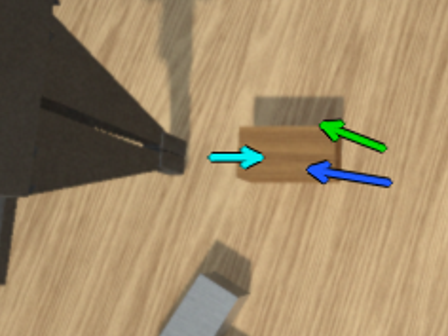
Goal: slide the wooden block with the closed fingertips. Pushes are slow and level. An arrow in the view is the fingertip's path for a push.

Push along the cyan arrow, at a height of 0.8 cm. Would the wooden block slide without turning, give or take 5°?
Yes.

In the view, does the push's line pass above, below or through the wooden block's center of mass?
Through it

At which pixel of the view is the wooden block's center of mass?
[291, 155]

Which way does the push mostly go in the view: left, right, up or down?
right
